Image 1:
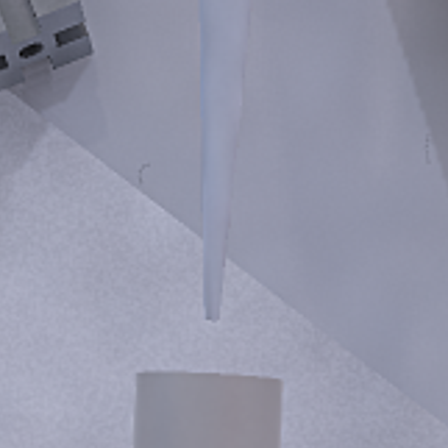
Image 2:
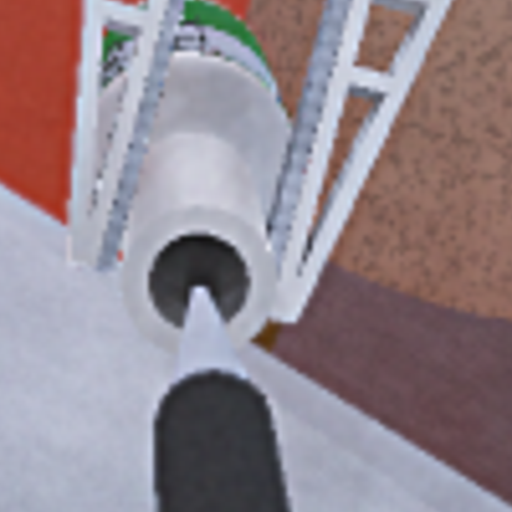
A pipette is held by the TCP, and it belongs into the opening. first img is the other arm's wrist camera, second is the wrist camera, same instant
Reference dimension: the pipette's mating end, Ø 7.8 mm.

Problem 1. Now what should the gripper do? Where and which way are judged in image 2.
It's lined up and straight, so guide it straight in.
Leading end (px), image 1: (211,320)
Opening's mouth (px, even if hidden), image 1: (209,377)
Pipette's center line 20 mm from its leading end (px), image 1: (219,129)
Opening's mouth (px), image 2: (199,282)
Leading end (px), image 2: (200,294)
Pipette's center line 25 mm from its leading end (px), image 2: (205,348)
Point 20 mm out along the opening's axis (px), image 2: (203,323)
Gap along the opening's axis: 5.9 mm
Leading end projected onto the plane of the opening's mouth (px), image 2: (199,282)
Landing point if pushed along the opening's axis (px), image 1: (209,377)
